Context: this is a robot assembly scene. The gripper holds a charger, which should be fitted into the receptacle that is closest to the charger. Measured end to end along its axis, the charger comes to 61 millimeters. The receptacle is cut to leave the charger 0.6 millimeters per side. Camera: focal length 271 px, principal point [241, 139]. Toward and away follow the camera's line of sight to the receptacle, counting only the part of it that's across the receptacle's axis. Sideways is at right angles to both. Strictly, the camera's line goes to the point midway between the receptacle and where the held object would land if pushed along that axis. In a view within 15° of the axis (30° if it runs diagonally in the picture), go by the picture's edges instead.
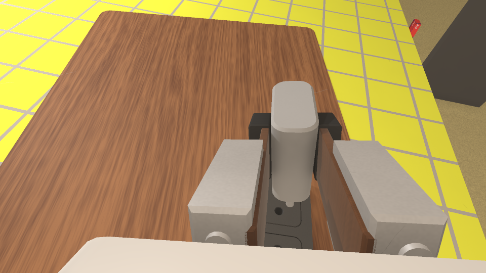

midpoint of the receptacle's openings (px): [279, 198]
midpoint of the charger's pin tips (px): [289, 191]
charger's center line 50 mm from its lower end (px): [292, 122]
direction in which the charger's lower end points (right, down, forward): [0.08, 0.76, 0.65]
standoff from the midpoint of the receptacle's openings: 33.6 mm
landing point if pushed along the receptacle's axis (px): [278, 214]
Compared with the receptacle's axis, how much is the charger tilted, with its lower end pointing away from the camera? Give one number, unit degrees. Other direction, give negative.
-5
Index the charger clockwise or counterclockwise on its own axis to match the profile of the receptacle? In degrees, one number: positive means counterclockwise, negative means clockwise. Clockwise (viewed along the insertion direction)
0
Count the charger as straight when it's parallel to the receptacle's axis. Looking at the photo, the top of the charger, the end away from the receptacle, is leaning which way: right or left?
left
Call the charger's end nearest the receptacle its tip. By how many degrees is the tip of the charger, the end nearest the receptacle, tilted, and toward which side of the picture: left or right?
14° to the right
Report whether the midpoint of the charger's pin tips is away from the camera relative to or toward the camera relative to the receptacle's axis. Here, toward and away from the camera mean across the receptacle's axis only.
toward
